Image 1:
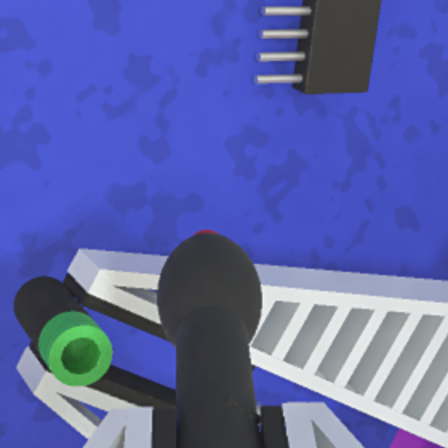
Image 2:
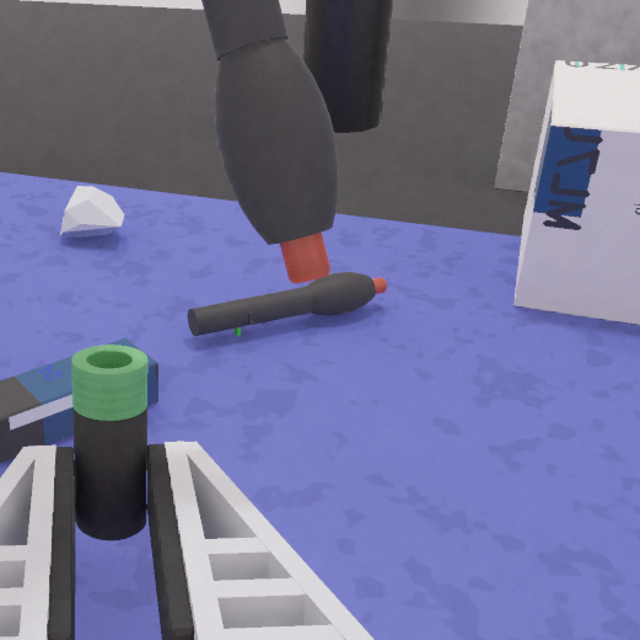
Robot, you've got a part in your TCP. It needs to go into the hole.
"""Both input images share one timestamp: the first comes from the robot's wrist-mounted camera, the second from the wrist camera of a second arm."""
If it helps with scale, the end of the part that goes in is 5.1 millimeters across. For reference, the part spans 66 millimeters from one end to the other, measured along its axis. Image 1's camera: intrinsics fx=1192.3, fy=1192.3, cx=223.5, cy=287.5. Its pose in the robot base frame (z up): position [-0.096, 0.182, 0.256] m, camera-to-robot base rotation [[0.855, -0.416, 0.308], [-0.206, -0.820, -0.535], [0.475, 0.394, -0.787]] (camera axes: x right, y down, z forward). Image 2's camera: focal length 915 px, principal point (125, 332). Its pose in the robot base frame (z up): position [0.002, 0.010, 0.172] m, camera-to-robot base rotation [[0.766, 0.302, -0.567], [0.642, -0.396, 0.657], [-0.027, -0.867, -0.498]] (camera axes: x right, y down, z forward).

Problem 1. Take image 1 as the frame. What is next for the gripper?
Swing the part's tail end 20° right and 6° toward the top of the picture, pivoting on its tip. Shift the part 15 mm left and 19 mm toward the bottom of the picture. Then push it straight in.
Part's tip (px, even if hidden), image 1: (206, 244)
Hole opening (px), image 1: (81, 356)
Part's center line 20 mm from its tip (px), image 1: (210, 309)
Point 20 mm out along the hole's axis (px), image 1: (121, 411)
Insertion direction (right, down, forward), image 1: [-0.37, -0.31, 0.87]
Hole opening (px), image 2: (109, 359)
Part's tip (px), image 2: (310, 278)
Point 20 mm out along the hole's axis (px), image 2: (108, 203)
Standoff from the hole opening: 11 mm
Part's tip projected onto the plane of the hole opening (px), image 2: (304, 366)
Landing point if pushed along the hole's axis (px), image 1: (178, 222)
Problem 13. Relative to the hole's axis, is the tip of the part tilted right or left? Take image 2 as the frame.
Right
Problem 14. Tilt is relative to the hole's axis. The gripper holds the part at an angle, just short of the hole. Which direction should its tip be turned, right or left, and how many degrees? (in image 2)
Left, 17 degrees
